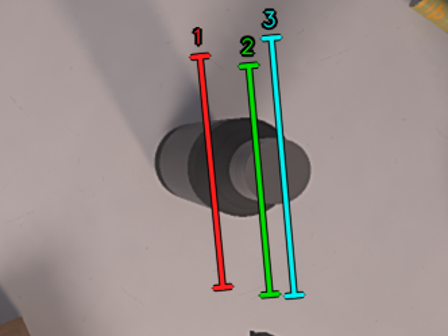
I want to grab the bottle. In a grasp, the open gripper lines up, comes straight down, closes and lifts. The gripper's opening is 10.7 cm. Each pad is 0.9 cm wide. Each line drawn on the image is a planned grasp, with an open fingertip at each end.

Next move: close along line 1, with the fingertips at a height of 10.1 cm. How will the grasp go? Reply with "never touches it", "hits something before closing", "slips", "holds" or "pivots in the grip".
never touches it
